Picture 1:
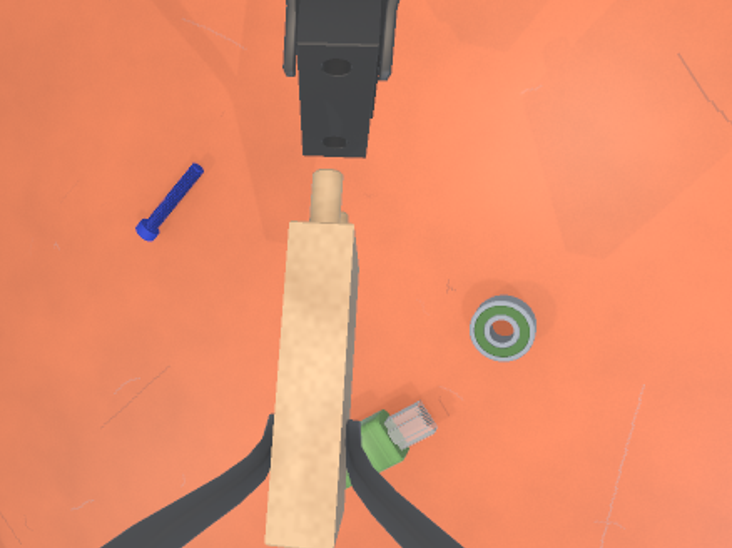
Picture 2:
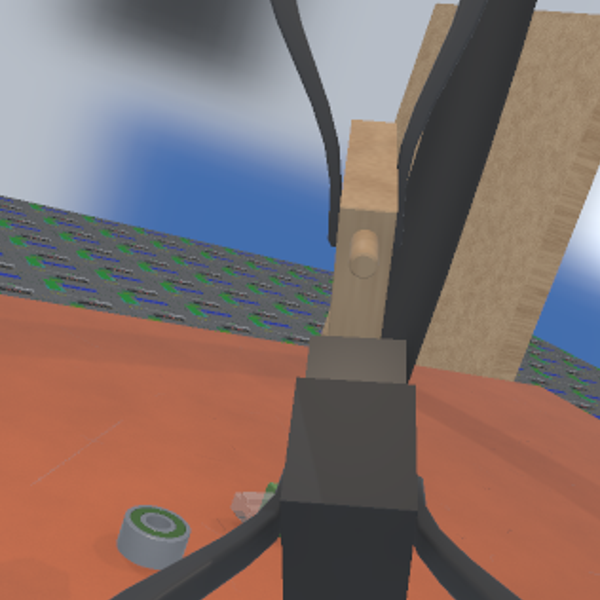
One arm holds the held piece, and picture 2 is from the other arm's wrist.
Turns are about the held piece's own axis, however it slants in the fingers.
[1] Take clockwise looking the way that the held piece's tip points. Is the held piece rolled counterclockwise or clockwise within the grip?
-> Counterclockwise
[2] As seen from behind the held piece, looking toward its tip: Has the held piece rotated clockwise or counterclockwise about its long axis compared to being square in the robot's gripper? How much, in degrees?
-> Counterclockwise, 3.2°
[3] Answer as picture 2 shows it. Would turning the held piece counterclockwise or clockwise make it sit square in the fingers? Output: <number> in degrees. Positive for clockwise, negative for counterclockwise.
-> -3.2
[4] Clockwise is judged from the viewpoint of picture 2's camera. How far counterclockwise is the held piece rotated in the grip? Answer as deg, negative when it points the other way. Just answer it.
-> -3.2
